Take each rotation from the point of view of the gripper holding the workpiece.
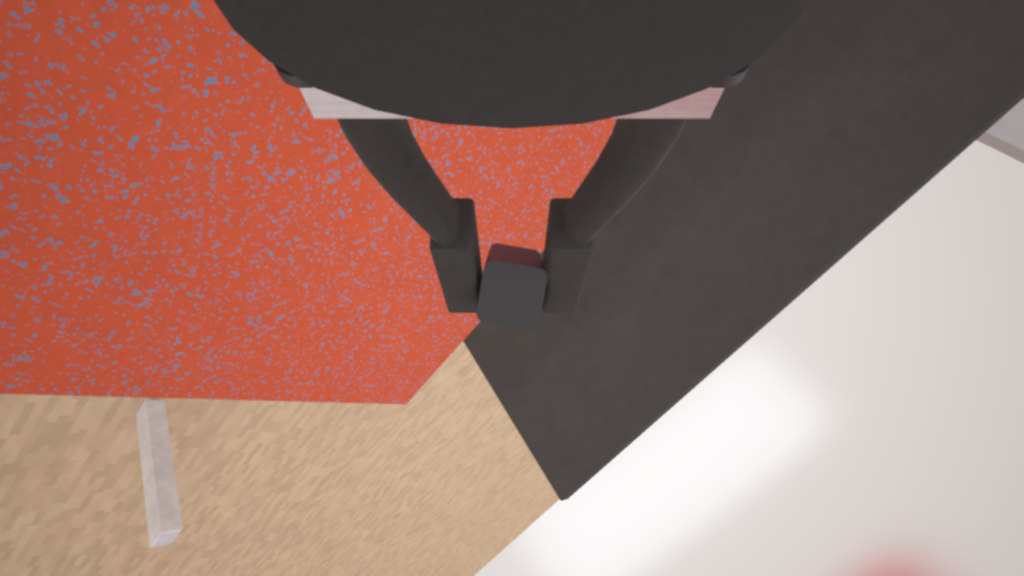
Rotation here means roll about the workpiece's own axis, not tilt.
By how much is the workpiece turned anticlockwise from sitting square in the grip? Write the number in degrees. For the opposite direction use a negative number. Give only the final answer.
-10

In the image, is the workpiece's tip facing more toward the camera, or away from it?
away
